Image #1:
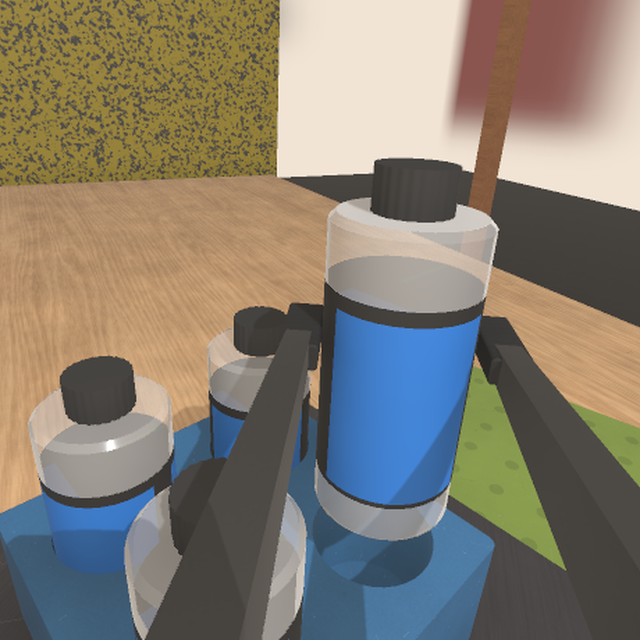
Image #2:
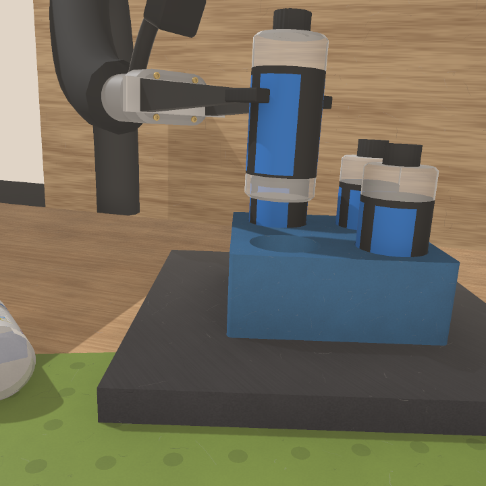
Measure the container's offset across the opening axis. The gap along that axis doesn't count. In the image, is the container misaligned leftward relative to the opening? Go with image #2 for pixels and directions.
Yes

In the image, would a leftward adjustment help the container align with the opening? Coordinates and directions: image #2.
No

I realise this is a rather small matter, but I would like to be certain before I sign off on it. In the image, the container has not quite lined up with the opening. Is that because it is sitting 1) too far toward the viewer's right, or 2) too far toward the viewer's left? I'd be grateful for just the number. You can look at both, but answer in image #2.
2

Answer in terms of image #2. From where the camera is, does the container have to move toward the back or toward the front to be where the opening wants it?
front
